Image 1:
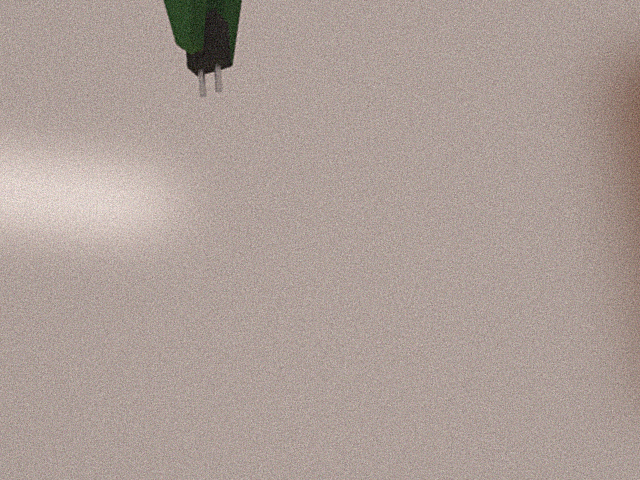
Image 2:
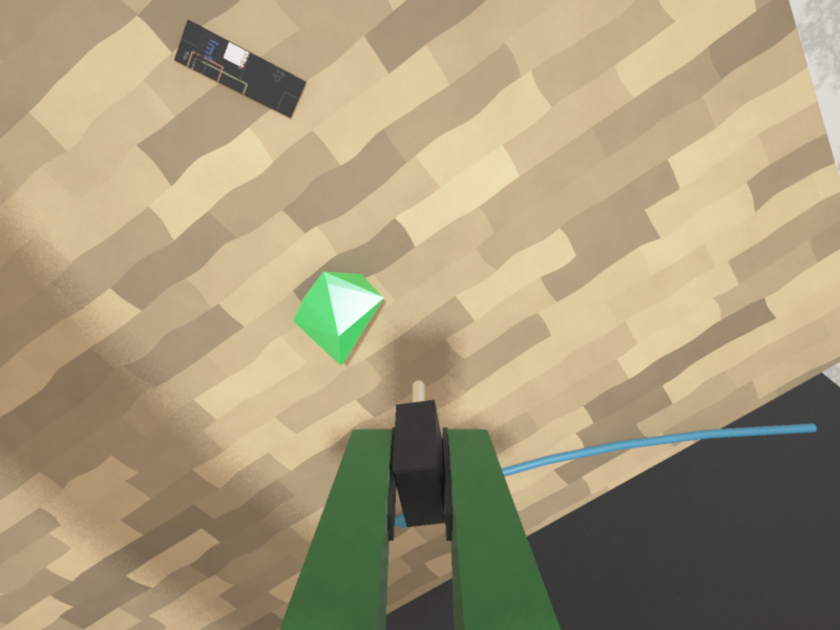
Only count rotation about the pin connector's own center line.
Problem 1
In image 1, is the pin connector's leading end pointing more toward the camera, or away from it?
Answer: toward
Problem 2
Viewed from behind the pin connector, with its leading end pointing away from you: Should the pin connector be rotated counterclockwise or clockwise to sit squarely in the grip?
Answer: clockwise
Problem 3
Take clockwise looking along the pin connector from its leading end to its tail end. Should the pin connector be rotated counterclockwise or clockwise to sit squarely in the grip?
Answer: counterclockwise
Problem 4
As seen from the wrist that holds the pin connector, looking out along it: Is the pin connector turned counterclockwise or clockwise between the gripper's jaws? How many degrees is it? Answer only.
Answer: 9° counterclockwise
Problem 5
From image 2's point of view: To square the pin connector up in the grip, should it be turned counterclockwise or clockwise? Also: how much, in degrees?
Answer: 9° clockwise
